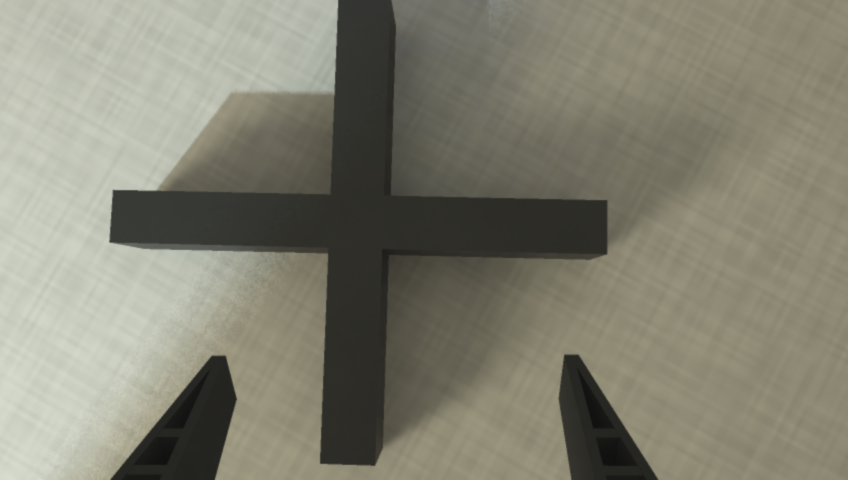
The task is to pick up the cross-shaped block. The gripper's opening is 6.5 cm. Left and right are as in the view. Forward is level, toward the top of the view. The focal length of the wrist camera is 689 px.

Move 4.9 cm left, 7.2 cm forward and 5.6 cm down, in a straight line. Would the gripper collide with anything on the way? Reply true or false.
false
